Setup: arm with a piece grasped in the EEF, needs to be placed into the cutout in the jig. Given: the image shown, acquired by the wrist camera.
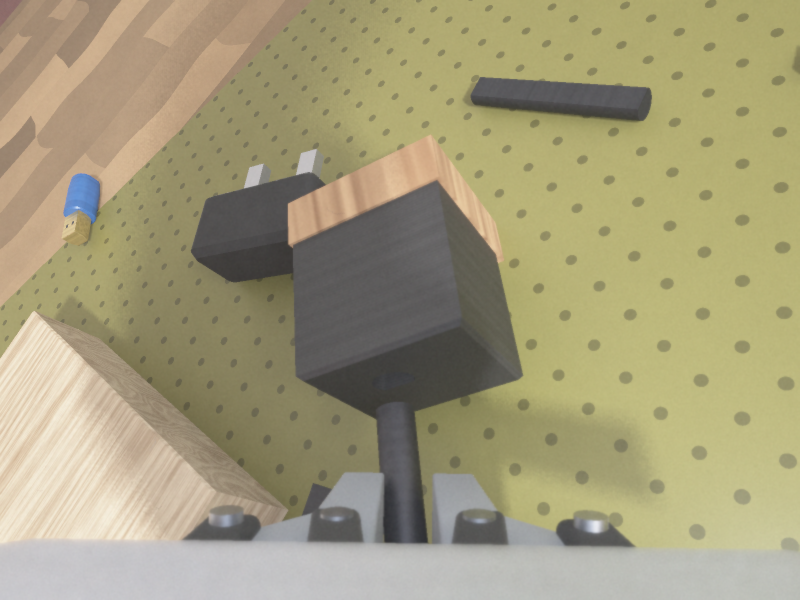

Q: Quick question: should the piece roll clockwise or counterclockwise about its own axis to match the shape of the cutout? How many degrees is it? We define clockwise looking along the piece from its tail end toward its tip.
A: Counterclockwise, 29°
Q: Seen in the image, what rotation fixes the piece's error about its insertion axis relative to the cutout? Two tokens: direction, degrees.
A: anticlockwise 29
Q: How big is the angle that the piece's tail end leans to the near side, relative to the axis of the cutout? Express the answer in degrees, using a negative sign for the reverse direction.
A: 4
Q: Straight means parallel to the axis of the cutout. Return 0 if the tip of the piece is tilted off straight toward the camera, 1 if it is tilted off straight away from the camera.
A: 1
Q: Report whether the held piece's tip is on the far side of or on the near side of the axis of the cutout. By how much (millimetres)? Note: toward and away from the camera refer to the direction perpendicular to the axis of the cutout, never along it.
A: 0.0 mm
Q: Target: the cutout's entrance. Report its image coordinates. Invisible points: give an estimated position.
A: [393, 381]
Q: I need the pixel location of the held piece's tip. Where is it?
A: [395, 410]
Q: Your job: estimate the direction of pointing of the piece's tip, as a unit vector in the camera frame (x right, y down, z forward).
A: [-0.08, -0.82, 0.57]
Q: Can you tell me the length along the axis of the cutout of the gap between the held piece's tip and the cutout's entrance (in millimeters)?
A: 6.6 mm
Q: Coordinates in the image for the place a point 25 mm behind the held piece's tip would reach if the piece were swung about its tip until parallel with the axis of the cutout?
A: [408, 535]
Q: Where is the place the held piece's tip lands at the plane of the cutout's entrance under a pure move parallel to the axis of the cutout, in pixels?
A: [392, 381]
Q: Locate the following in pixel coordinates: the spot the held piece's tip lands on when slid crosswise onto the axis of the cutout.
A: [396, 410]
